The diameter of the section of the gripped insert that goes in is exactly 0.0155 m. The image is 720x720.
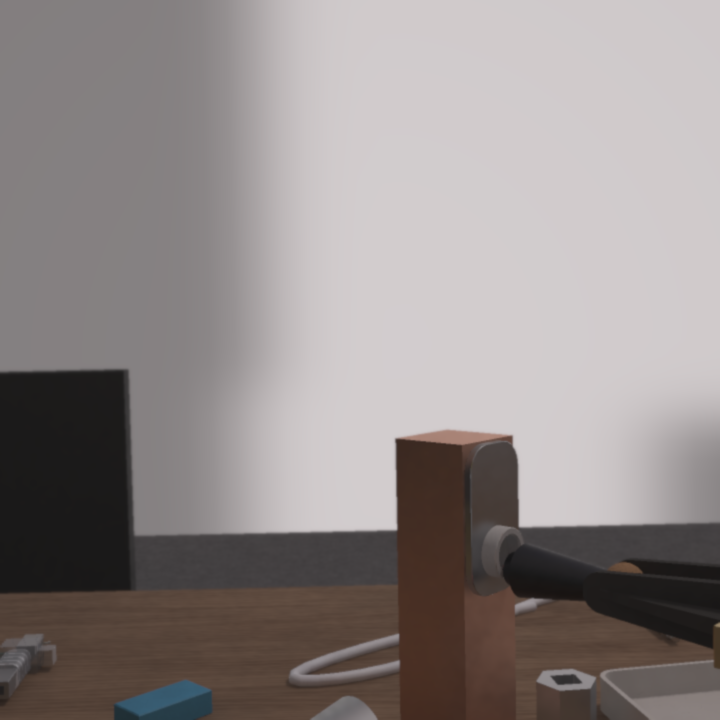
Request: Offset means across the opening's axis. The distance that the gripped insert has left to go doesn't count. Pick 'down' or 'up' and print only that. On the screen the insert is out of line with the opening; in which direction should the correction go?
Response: up
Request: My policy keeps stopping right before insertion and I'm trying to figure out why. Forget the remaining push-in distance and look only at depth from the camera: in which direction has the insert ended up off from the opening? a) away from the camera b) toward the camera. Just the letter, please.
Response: a
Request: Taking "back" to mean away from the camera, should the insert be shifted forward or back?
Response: forward
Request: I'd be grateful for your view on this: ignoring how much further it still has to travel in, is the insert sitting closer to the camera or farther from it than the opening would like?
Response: farther
